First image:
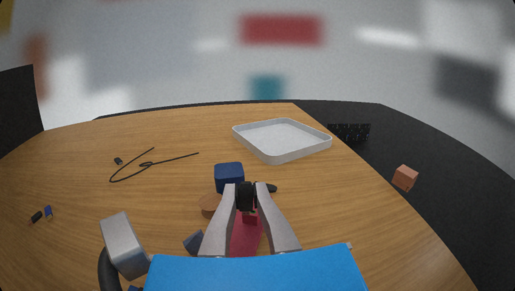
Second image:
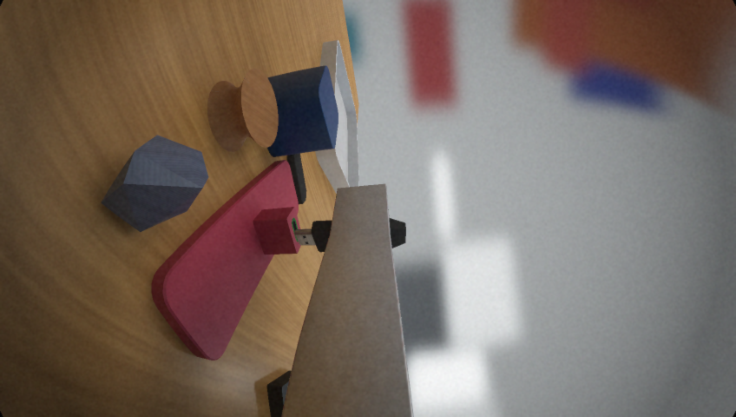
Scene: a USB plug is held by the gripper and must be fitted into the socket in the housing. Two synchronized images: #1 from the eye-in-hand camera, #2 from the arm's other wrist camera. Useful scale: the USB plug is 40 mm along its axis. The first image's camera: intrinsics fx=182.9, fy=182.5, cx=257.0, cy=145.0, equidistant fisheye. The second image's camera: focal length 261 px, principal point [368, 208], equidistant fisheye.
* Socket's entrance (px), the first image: [250, 211]
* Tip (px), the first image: [246, 214]
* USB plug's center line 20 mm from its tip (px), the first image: [245, 199]
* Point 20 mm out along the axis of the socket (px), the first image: [250, 196]
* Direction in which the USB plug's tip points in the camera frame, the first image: [-0.03, 0.91, 0.42]
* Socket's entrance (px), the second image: [295, 230]
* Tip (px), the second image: [297, 237]
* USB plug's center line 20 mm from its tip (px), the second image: [350, 235]
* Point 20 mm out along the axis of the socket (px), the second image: [343, 226]
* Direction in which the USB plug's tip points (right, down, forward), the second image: [-1.00, 0.05, 0.06]
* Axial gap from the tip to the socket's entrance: 4.1 mm
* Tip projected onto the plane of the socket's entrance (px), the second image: [287, 238]
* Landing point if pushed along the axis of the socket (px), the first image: [246, 217]

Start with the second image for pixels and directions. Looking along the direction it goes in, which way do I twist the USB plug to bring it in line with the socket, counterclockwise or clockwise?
Twist it 20° clockwise.

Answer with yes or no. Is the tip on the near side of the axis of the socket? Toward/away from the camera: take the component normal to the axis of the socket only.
Yes

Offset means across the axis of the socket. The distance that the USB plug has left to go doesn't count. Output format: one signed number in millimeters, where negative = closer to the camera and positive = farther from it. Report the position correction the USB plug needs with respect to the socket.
9.0

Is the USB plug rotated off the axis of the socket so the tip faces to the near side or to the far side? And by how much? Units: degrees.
2° to the near side

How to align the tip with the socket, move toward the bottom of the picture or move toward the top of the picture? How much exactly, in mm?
3.0 mm up

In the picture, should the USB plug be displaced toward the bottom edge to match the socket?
No

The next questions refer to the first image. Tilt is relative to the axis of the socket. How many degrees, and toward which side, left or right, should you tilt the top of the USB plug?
2 degrees, left

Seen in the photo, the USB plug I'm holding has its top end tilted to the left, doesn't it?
No
